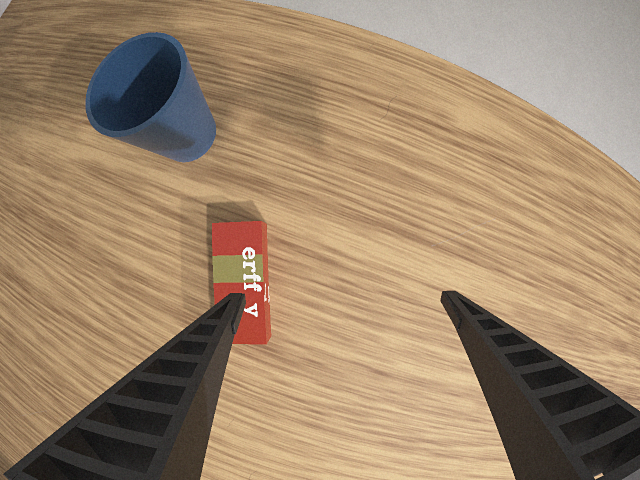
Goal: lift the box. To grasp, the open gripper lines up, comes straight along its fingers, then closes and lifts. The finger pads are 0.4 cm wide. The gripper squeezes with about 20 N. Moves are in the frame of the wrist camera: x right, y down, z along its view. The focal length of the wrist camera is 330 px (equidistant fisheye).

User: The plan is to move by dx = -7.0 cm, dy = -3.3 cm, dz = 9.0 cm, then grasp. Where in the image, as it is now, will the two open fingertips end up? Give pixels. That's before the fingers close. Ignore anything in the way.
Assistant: (175, 222) and (282, 221)

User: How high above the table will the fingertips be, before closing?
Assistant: 3.1 cm

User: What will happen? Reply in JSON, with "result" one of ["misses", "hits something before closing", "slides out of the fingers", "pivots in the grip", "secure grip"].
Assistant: {"result": "misses"}

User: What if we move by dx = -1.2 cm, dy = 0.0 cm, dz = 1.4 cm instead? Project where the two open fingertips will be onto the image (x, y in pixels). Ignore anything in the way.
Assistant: (224, 291) and (401, 291)

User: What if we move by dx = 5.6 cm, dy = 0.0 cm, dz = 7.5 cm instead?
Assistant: (369, 276) and (479, 273)

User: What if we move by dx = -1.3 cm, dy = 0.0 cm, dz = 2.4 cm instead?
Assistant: (228, 288) and (394, 288)

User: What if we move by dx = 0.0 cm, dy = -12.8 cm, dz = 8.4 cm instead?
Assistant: (279, 79) and (387, 81)

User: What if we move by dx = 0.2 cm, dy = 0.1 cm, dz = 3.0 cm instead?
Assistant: (265, 290) and (423, 288)

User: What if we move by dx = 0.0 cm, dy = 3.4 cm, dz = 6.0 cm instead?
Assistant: (271, 339) and (400, 337)

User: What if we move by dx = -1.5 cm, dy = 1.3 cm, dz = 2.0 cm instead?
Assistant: (223, 317) and (391, 317)
